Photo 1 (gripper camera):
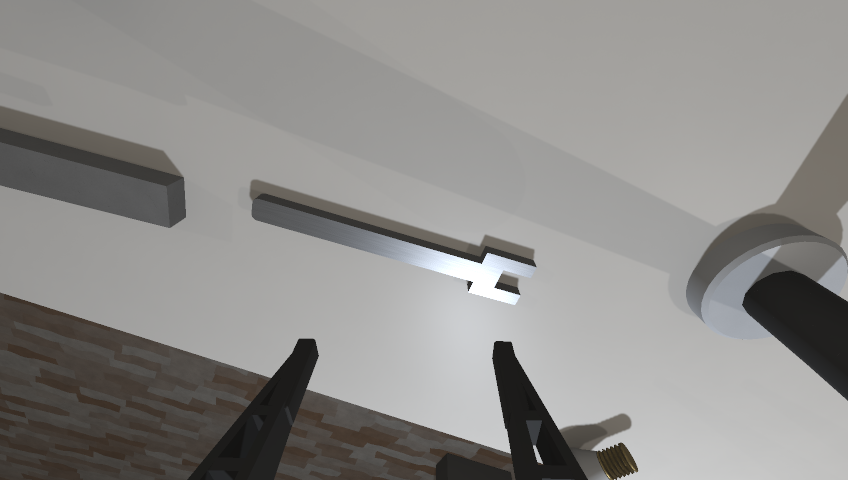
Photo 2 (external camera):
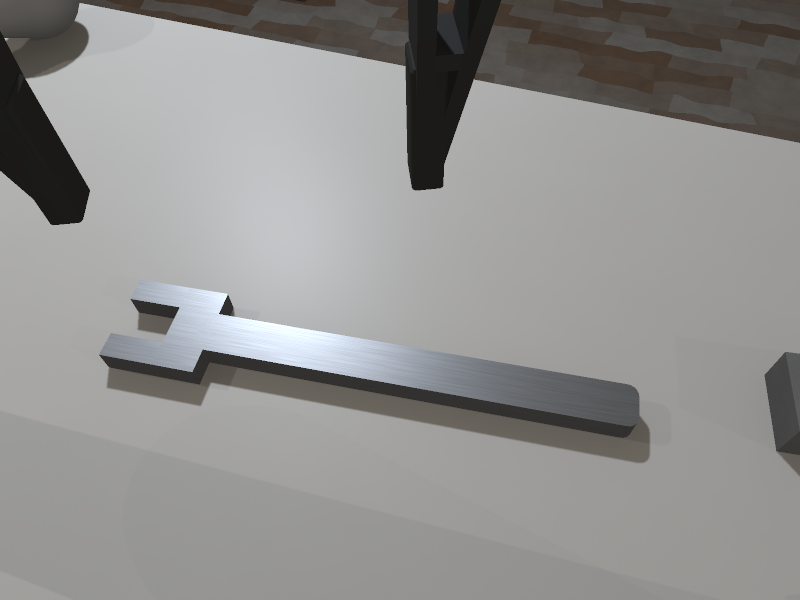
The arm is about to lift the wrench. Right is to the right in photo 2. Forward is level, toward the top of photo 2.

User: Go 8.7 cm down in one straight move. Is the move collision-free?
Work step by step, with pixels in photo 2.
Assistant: Path of the gripper's tip: (250, 191) to (312, 397)
Height above the table: 12.7 cm to 4.0 cm
Nothing is in the way.
Answer: Yes
